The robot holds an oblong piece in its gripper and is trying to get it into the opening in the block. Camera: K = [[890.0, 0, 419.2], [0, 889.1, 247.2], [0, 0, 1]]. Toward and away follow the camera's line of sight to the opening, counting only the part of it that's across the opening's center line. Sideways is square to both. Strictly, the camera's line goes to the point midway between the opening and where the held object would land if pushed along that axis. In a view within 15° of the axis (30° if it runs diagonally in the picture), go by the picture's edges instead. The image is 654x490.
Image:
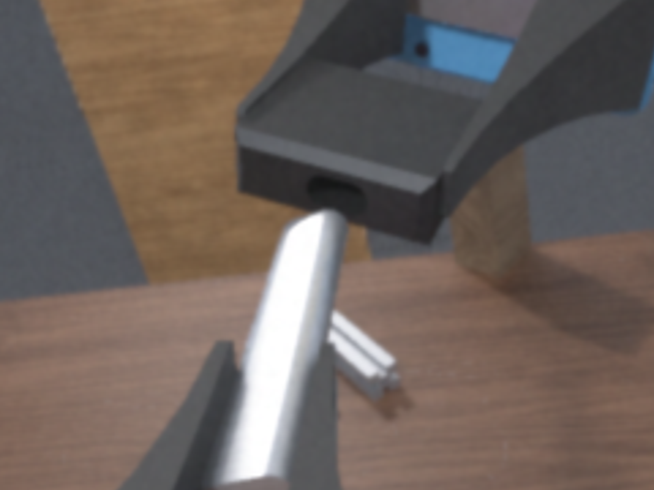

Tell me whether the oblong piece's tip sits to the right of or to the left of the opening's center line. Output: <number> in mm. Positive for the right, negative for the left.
1.1
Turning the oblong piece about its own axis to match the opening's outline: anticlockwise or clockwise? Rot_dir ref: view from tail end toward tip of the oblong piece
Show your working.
Across its tip, its midline runs from [284, 241] to [347, 223]
Matched to the opening, that would run from [282, 228] to [349, 236]
So it's rolled about 25° anticlockwise
Answer: clockwise
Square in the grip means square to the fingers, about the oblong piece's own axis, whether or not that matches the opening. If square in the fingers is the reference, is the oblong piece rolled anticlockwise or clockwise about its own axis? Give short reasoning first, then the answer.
Across its tip, its midline runs from [284, 241] to [347, 223]
Square in the fingers, that would run from [282, 232] to [349, 232]
So it's rolled about 19° anticlockwise
Answer: anticlockwise
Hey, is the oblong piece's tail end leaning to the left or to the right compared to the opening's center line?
right
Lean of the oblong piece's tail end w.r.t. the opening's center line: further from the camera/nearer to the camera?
nearer
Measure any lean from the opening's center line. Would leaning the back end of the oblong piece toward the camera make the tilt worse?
Yes
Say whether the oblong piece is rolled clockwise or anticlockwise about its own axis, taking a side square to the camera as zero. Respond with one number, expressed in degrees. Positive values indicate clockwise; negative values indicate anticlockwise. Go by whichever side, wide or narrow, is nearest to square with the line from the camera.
-34
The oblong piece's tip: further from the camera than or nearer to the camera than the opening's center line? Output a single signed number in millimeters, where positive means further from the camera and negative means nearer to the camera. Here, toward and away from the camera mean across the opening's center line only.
1.4
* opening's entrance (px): [336, 195]
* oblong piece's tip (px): [315, 232]
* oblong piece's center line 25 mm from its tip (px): [297, 302]
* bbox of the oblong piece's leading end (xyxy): [283, 210, 348, 253]
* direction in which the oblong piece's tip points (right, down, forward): [0.01, -0.47, 0.88]
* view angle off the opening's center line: 40°
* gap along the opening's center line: 10.5 mm
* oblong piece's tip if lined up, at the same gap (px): [314, 224]
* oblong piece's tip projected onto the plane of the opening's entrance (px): [337, 203]
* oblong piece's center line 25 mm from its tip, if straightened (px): [252, 314]
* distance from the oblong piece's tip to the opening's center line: 1.8 mm
